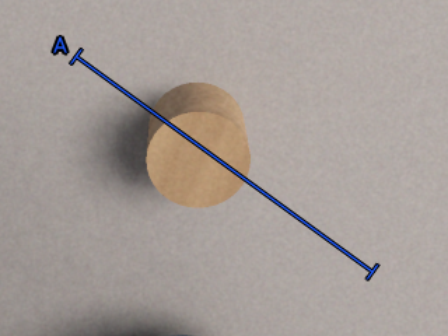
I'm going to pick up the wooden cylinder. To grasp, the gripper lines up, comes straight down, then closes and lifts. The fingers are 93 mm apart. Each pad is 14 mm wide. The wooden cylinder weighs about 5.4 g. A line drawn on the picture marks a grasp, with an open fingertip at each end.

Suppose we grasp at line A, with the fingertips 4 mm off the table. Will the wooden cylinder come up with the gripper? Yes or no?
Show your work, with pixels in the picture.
Open fingertips: (76, 56) and (372, 271)
Way in: clear.
The fingers overlap it by 17 mm from their tips.
Width at the pads: 23 mm
Once gripped, the pads press on it head-on.
Weight: about 5.4 g
Center of mass: (197, 143), 2 mm horizontally from the middle of where it's gripped
The pads can hold that.
Answer: Yes
